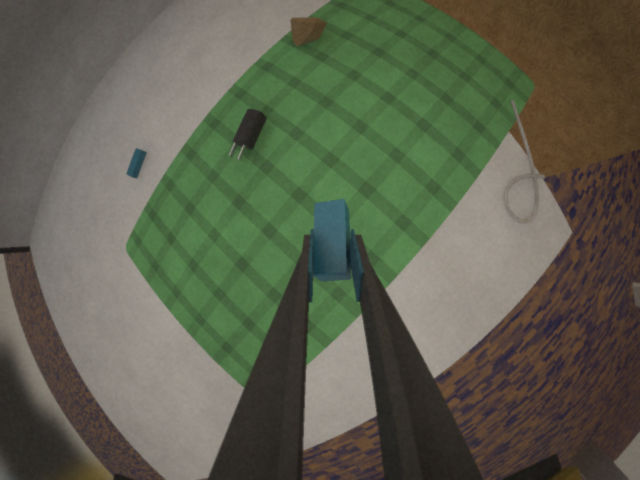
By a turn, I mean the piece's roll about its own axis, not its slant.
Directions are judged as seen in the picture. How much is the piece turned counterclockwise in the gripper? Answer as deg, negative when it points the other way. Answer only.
+17
